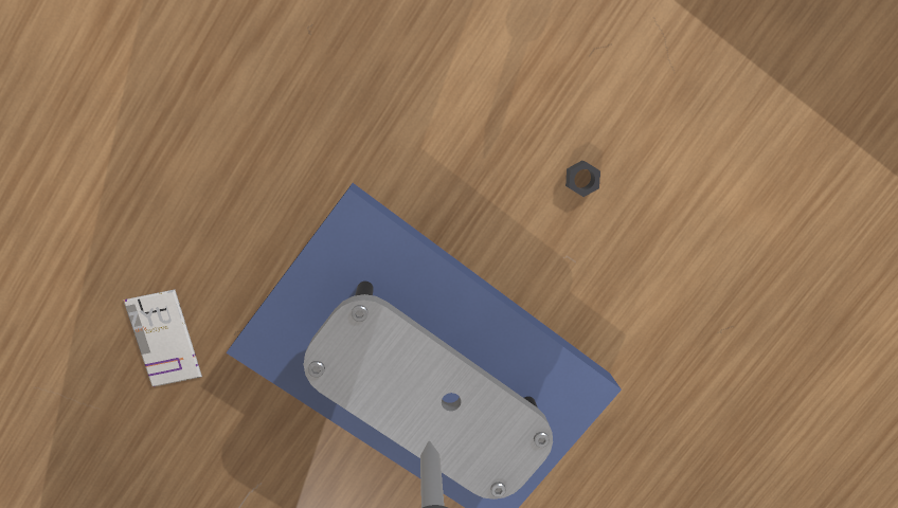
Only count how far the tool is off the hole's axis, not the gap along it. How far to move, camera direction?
1 mm away from the camera.
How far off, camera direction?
1 mm too close to the camera.
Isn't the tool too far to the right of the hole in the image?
No
